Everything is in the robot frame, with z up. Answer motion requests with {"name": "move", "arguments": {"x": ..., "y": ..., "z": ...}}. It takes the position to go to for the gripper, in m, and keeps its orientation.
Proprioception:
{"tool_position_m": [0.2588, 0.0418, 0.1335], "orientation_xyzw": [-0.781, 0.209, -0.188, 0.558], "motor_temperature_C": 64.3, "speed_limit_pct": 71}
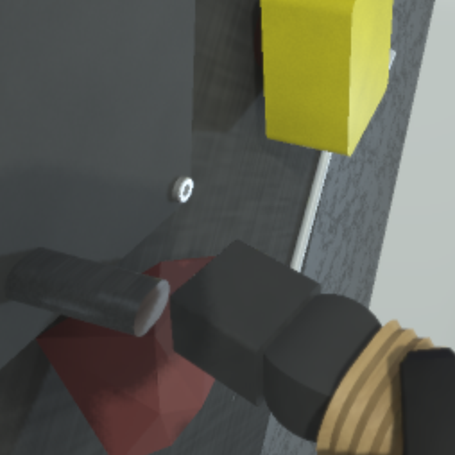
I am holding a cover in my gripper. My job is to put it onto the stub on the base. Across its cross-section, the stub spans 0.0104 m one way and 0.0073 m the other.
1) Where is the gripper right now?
[0.2588, 0.0418, 0.1335]
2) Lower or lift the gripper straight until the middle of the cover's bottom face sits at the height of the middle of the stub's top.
{"name": "move", "arguments": {"x": 0.2588, "y": 0.0418, "z": 0.1272}}
